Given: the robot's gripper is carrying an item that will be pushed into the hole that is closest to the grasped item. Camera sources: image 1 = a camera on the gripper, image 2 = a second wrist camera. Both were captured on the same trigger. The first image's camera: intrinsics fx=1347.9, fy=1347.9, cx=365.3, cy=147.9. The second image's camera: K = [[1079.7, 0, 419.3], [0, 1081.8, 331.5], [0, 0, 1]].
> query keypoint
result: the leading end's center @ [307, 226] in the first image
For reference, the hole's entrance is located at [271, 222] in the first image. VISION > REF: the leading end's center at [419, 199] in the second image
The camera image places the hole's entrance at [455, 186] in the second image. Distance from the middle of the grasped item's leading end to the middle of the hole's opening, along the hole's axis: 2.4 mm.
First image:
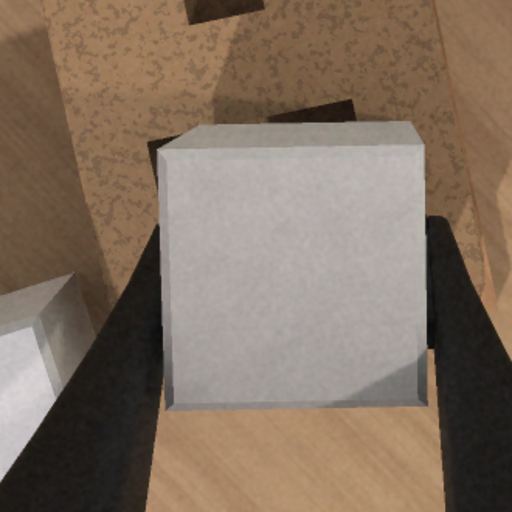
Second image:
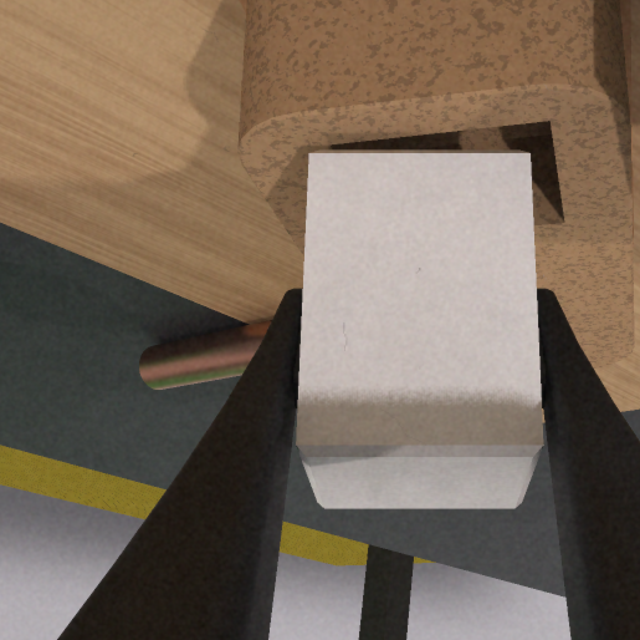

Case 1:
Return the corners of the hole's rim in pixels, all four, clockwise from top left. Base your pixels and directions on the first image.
[146, 141], [352, 98], [395, 302], [191, 345]
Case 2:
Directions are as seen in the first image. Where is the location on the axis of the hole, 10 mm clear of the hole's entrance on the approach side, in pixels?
[266, 231]
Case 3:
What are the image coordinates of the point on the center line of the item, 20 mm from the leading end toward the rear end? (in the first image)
[301, 247]
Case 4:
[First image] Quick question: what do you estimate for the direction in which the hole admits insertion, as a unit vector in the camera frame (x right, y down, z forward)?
[0.00, -0.07, 1.00]
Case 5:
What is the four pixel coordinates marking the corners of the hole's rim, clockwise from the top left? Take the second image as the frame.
[329, 144], [550, 120], [564, 222], [378, 240]
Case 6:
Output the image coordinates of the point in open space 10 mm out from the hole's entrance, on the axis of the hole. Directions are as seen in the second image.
[457, 246]
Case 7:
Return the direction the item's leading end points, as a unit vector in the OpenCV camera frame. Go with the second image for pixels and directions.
[0.00, -0.93, 0.38]
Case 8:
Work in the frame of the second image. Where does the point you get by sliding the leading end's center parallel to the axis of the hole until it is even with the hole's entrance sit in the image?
[419, 185]
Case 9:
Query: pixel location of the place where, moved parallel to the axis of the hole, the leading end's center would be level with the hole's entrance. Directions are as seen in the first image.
[308, 224]
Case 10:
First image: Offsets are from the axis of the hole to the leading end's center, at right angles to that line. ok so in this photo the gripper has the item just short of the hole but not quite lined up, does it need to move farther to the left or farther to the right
farther to the left
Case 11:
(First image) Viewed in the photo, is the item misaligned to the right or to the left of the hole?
Right
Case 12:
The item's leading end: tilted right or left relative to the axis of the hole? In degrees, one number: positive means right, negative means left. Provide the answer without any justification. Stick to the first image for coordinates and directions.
-1
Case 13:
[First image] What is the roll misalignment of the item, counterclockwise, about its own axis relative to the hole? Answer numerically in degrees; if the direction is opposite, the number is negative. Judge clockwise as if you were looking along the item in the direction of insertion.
-11
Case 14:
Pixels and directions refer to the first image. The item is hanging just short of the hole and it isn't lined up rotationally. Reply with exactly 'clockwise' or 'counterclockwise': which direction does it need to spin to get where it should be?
counterclockwise
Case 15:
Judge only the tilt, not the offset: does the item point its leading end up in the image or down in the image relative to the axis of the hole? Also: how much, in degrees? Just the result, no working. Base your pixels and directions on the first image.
1° up
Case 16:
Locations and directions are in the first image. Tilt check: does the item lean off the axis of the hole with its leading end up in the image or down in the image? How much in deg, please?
1° up
